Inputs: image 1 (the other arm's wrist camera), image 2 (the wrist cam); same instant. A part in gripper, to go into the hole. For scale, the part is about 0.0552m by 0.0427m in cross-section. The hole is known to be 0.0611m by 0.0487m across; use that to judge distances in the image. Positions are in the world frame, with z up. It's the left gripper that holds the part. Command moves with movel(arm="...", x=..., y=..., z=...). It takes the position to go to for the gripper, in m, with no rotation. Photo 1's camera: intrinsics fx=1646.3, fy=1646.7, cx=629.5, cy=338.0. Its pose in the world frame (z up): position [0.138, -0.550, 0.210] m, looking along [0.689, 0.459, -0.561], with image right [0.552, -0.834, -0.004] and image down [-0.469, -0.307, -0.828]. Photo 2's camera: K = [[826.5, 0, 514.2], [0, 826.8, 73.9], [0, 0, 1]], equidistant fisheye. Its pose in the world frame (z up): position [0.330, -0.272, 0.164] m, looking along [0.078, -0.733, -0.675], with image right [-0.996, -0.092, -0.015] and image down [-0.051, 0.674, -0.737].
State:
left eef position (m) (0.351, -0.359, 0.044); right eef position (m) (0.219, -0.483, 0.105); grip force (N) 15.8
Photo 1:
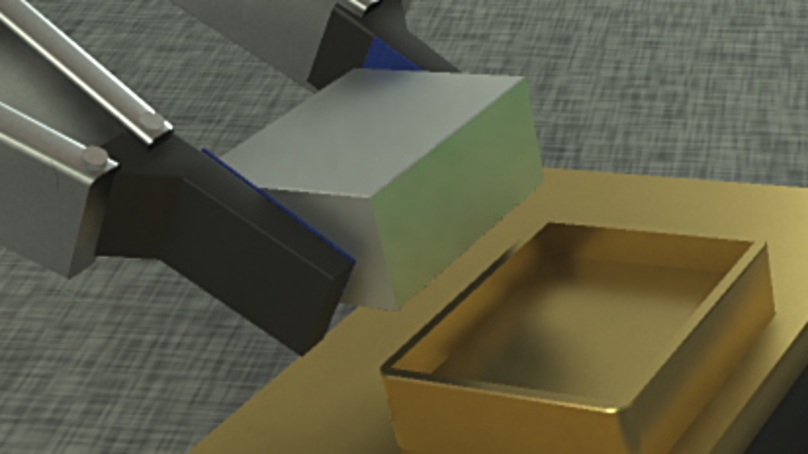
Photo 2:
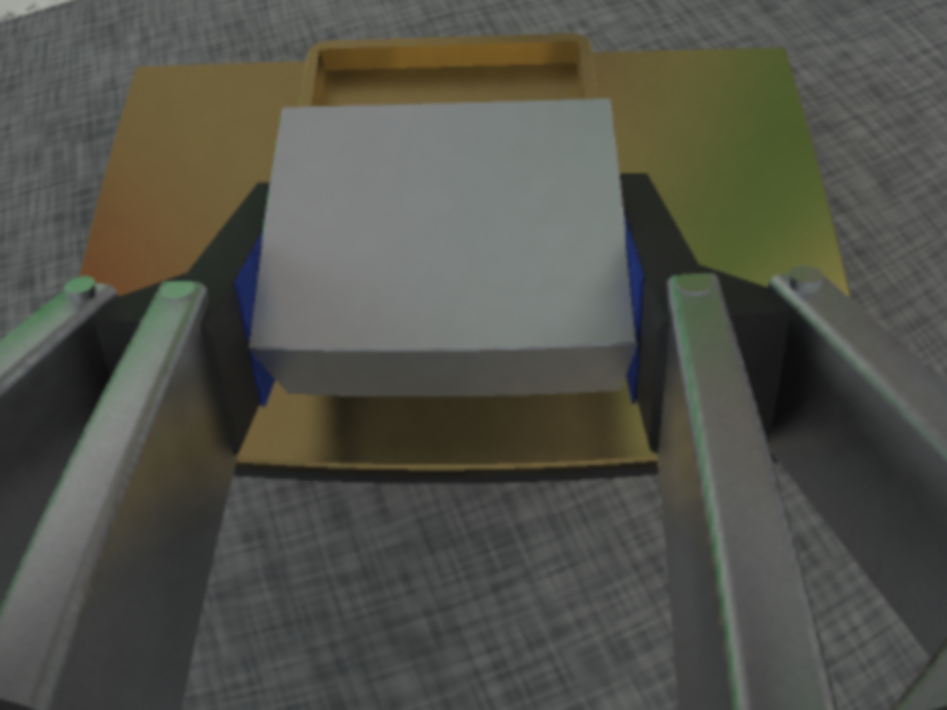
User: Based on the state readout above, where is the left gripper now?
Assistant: (0.351, -0.359, 0.044)
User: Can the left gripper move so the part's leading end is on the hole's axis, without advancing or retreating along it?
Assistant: movel(arm="left", x=0.359, y=-0.398, z=0.050)
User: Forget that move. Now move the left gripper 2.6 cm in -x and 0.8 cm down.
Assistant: movel(arm="left", x=0.325, y=-0.359, z=0.036)
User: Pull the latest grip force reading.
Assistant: 15.8 N
